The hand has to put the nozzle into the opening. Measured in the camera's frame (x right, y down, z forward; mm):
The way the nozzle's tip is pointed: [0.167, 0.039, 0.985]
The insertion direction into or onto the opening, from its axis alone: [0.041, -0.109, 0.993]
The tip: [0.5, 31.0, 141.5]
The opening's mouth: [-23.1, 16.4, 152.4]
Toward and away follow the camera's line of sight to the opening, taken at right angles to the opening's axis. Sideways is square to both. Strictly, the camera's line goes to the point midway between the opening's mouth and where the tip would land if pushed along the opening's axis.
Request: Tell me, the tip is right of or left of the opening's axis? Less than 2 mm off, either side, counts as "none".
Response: right

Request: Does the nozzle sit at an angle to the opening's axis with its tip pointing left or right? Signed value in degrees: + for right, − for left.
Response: +10

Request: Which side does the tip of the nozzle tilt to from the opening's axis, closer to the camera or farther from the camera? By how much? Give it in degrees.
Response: farther, 5°

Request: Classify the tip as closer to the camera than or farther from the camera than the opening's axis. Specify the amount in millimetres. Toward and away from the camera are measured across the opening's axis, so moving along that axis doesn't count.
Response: farther, 2.7 mm
